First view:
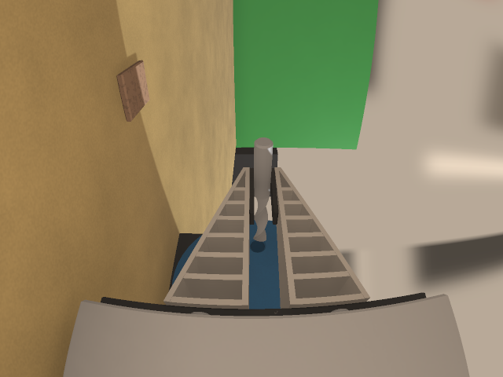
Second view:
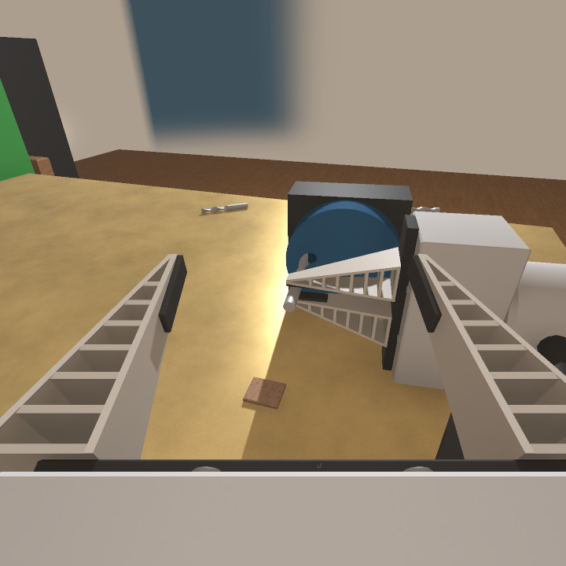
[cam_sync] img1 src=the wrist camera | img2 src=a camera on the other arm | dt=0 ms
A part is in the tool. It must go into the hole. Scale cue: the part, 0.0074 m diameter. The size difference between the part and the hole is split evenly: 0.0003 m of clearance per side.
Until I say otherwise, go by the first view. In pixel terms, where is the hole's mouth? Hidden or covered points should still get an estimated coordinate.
(257, 245)
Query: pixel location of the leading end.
(259, 238)
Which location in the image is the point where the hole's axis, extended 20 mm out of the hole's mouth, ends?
(258, 223)
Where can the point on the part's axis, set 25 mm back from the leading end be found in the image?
(261, 210)
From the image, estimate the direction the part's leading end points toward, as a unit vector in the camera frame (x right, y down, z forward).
[0.00, 0.71, 0.71]
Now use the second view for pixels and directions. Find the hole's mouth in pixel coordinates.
(310, 258)
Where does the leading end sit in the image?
(305, 257)
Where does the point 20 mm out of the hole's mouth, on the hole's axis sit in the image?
(306, 271)
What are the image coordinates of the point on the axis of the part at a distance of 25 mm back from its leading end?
(300, 274)
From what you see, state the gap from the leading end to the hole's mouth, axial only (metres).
0.001
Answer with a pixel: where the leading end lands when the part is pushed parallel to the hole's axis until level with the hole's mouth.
(306, 256)
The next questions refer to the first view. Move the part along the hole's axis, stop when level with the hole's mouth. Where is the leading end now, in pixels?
(259, 240)
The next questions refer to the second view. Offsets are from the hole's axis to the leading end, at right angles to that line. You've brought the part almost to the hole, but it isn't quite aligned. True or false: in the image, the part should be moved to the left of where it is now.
False
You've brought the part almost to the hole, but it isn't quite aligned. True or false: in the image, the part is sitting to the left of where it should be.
True
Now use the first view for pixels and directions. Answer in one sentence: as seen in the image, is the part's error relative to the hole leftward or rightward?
Its error is rightward.
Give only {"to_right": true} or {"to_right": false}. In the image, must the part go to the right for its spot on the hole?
{"to_right": false}
